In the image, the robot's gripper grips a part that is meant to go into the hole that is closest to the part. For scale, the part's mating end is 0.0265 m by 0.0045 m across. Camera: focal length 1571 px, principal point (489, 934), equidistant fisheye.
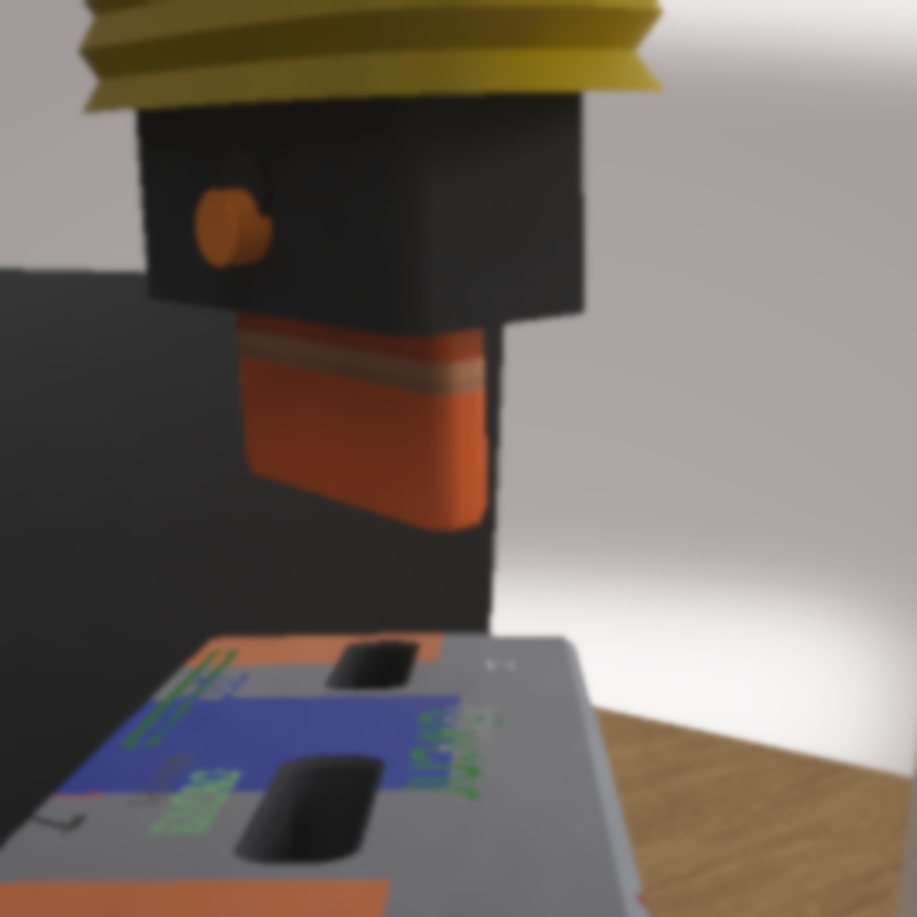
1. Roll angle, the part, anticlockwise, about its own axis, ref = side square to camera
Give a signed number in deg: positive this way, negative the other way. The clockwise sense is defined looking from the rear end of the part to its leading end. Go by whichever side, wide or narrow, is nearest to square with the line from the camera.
34
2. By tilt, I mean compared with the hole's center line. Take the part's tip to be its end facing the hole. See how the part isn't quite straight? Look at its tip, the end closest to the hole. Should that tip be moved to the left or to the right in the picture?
Left
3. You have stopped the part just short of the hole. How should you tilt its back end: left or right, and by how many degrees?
Right, 2°
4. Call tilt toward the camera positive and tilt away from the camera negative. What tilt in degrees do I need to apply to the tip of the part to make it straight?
+11°
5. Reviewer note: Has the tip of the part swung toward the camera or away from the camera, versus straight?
The tip has swung 11° away from the camera.
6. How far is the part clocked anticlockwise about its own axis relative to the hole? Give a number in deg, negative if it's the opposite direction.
40
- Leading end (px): (358, 492)
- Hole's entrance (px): (316, 803)
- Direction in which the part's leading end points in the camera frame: [0.02, 0.85, 0.52]
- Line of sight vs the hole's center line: 75°
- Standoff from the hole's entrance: 23.6 mm
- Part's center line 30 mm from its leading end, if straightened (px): (352, 93)
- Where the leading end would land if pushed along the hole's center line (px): (366, 799)
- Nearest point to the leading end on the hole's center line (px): (306, 495)
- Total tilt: 11°
